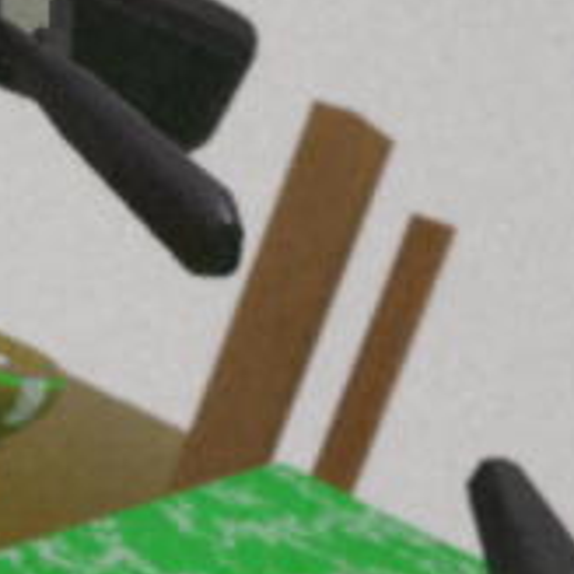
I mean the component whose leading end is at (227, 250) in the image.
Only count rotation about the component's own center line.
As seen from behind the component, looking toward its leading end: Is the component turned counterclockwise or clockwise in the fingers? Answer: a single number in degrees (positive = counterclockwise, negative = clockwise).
-24
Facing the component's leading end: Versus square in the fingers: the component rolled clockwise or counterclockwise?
Counterclockwise
